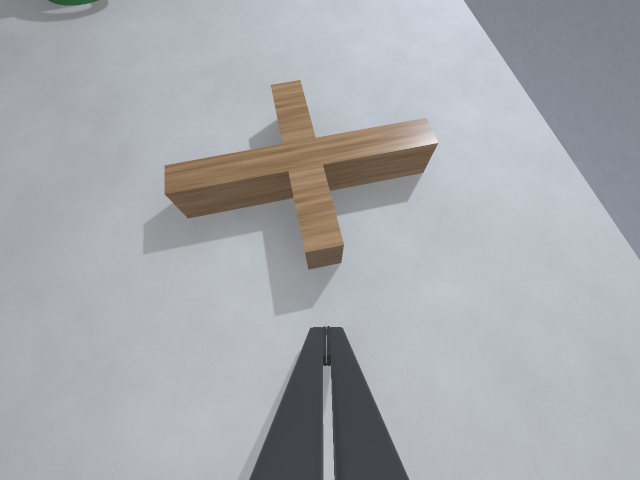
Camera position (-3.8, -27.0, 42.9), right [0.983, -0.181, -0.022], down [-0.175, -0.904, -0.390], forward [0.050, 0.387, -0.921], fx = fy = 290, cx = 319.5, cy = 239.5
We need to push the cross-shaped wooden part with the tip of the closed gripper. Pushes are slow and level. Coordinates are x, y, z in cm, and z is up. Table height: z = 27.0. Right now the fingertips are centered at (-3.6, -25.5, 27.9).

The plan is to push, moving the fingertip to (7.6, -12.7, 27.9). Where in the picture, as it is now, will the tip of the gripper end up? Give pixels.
(451, 107)

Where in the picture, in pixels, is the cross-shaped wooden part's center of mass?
(304, 169)

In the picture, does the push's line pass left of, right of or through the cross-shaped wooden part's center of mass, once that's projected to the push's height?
Right of it

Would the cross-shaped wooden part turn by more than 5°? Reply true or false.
true

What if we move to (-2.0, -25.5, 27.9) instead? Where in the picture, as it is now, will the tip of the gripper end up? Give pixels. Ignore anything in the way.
(357, 324)

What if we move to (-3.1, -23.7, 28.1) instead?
(328, 291)
